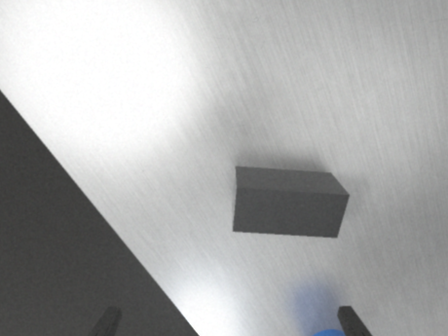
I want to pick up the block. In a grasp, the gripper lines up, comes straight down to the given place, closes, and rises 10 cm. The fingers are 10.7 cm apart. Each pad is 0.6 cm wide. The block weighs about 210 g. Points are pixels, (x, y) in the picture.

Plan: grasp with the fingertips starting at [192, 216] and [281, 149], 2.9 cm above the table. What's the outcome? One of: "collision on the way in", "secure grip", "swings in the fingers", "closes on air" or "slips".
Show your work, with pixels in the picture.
Way in: clear.
The fingers overlap it by 2.6 cm from their tips.
They meet a corner or a slope.
That's too steep for friction to hold.
Answer: slips
